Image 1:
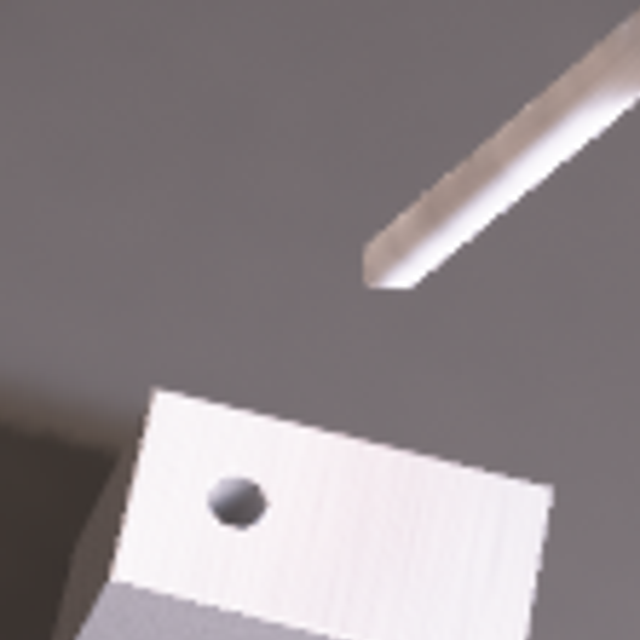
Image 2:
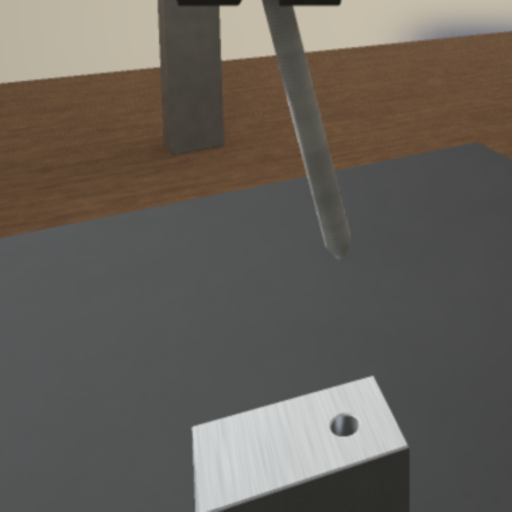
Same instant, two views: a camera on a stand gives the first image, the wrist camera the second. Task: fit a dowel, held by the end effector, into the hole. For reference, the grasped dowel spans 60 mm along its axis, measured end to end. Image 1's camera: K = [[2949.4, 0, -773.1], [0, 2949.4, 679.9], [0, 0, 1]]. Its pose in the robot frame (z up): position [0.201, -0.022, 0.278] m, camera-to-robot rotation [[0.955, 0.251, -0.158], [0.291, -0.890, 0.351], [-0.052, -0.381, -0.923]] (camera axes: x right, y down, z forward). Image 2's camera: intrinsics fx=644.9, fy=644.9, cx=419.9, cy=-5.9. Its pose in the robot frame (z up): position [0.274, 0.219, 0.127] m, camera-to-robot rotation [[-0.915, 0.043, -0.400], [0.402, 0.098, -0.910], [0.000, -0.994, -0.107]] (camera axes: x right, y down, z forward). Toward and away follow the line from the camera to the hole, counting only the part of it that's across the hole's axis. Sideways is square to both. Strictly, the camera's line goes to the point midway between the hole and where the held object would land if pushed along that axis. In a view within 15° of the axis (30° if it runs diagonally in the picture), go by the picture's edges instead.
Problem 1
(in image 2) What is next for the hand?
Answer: Tilt the dowel's rear end 12° to the right and 3° further from the camera, pivoting on its tip. Shift the dowel 3 mm further from the camera. Then push it straight in.
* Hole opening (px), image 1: (237, 500)
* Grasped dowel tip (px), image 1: (373, 277)
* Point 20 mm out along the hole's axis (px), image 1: (300, 395)
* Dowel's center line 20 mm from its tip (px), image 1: (516, 157)
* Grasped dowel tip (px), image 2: (341, 255)
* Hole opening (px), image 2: (345, 424)
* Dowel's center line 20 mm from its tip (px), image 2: (315, 151)
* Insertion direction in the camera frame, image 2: [0.00, 0.99, 0.11]
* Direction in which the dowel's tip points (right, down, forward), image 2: [0.20, 0.96, 0.19]
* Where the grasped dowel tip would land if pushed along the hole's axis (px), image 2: (344, 438)
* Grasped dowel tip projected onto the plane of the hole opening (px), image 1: (255, 473)

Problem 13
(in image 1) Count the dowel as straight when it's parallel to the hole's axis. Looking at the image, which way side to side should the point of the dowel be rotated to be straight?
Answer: Right

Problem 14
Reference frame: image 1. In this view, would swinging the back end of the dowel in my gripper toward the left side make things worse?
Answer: No
